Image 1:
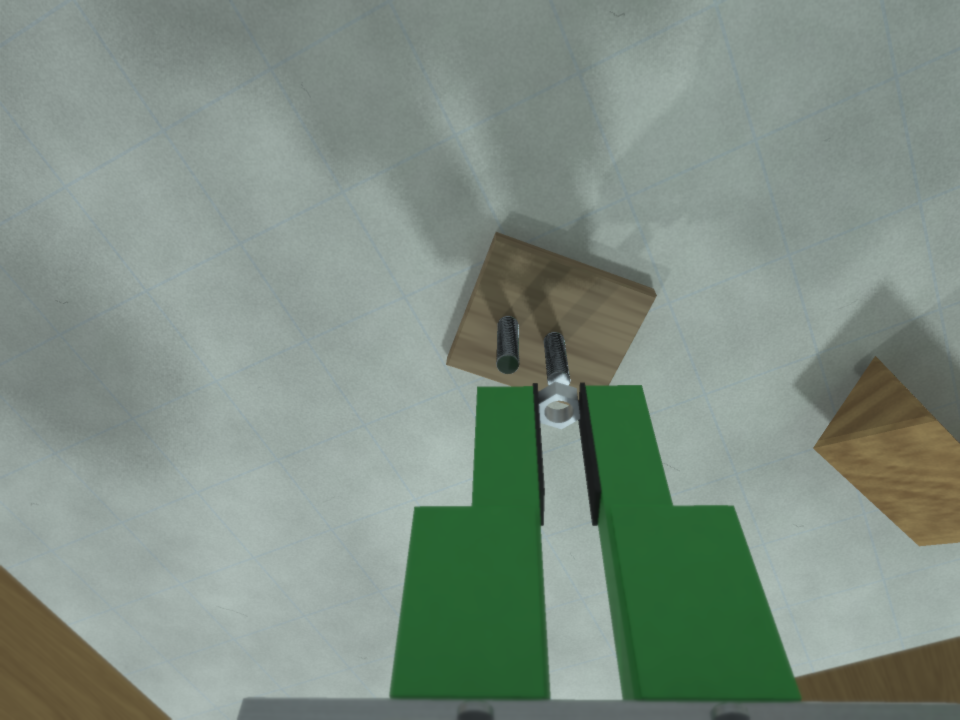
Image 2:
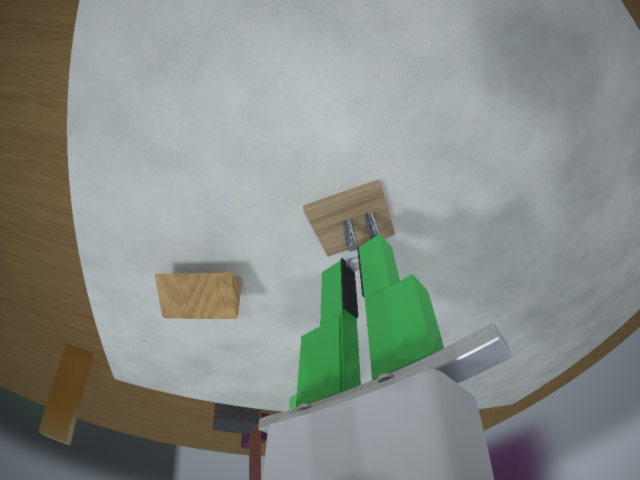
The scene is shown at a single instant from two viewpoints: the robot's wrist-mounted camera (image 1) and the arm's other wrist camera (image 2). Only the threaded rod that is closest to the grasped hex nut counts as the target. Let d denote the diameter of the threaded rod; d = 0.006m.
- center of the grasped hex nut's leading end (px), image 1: (558, 398)
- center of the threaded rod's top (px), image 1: (558, 381)
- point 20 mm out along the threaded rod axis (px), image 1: (564, 427)
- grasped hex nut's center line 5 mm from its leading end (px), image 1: (558, 411)
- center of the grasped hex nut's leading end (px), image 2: (355, 257)
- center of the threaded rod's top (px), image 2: (352, 248)
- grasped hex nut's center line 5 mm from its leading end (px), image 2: (356, 263)
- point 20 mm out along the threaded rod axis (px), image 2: (358, 275)
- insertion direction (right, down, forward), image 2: [-0.07, -0.66, 0.74]
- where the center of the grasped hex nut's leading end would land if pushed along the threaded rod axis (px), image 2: (353, 247)
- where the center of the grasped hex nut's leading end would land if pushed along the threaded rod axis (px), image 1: (556, 382)

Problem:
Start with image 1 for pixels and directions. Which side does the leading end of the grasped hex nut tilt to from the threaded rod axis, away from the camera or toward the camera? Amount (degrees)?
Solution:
toward, 6 deg

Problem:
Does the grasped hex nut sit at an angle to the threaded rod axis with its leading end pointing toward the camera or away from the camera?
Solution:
toward
